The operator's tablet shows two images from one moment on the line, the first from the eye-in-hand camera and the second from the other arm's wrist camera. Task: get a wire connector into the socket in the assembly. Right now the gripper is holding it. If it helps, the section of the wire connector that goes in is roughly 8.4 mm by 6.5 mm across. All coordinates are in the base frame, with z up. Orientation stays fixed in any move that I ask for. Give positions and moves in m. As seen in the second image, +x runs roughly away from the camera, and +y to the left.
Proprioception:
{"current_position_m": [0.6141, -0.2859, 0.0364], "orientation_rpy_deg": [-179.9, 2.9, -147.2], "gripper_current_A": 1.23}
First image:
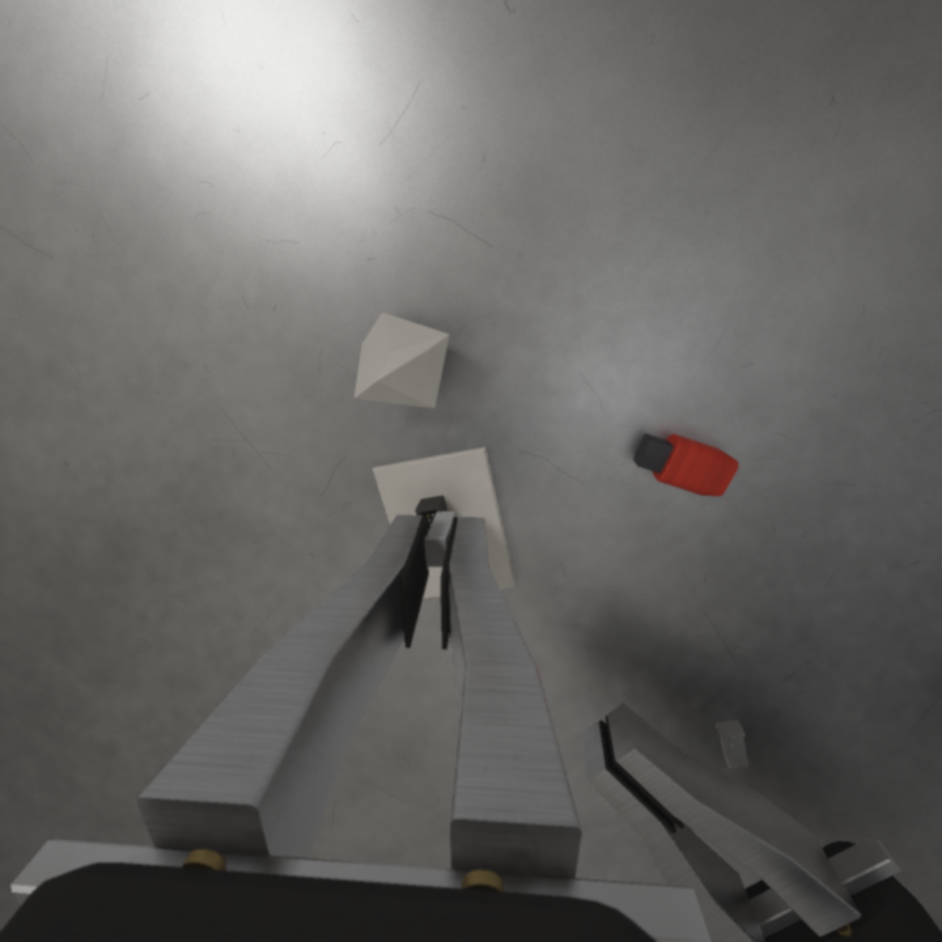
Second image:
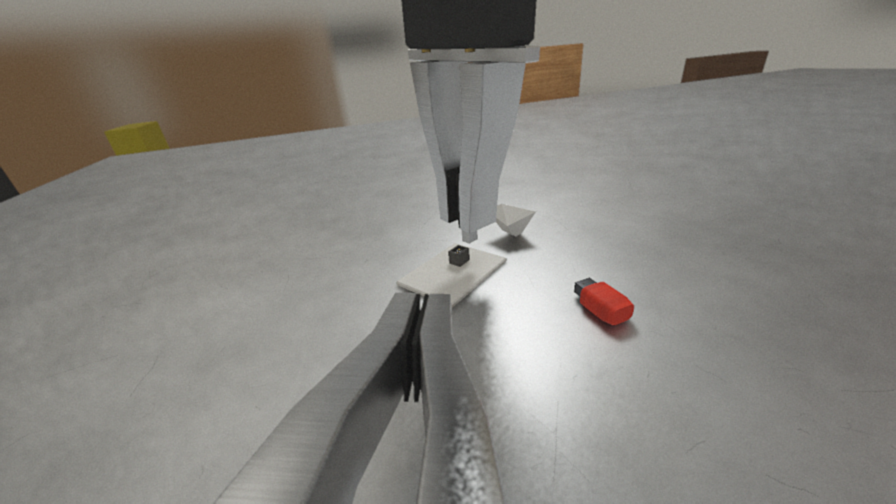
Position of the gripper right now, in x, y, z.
[0.6141, -0.2859, 0.0364]
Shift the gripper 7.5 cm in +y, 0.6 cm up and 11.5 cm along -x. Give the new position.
[0.4991, -0.2109, 0.0424]
